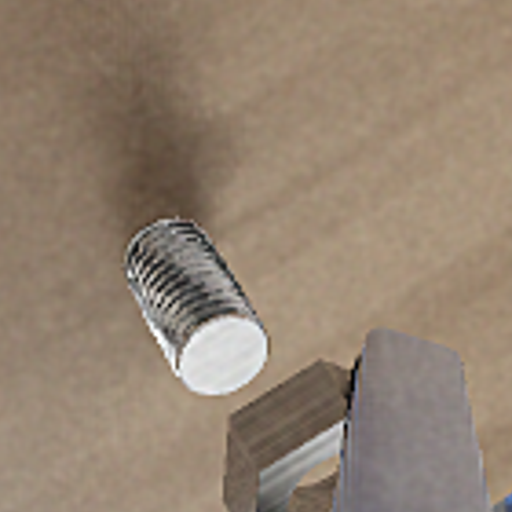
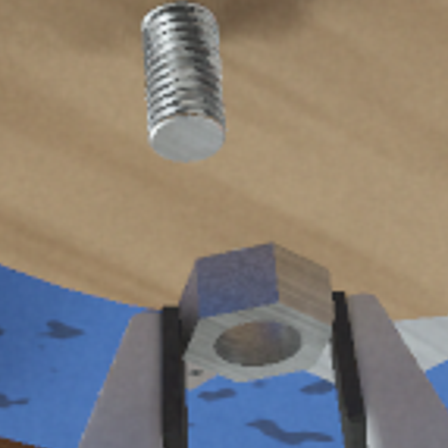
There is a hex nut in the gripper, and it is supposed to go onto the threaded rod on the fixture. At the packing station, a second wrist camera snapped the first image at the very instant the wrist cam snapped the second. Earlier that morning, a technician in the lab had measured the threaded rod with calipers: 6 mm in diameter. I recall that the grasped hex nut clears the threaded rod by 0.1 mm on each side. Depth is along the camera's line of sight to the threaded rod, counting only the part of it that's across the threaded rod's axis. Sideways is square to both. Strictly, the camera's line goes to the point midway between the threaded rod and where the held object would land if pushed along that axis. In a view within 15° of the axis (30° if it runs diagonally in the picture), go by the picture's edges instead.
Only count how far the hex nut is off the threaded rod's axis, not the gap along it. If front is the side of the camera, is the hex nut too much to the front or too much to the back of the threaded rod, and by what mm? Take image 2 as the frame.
Too much to the front, 1 mm.
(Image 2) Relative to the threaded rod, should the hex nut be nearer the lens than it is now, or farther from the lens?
Farther
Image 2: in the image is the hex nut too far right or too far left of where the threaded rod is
too far right
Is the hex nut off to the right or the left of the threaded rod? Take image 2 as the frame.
It's off to the right.
